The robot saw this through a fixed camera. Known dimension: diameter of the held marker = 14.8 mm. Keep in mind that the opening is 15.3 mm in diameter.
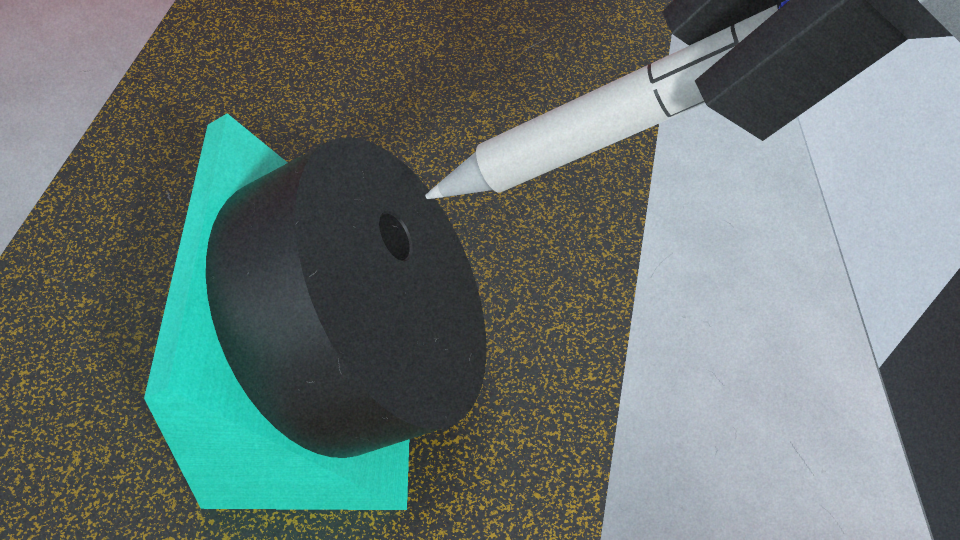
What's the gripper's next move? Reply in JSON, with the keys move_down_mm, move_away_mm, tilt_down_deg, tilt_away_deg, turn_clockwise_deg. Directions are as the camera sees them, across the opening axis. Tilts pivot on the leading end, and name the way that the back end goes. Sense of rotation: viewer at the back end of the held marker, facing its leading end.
{"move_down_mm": 6.8, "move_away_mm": 7.6, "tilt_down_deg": -1, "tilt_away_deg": -1, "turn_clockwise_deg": 0}
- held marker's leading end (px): (426, 196)
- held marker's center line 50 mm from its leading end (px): (579, 127)
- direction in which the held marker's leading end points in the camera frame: [-0.84, 0.33, 0.43]
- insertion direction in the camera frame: [-0.83, 0.34, 0.44]
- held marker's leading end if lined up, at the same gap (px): (447, 213)
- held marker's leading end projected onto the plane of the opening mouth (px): (375, 220)
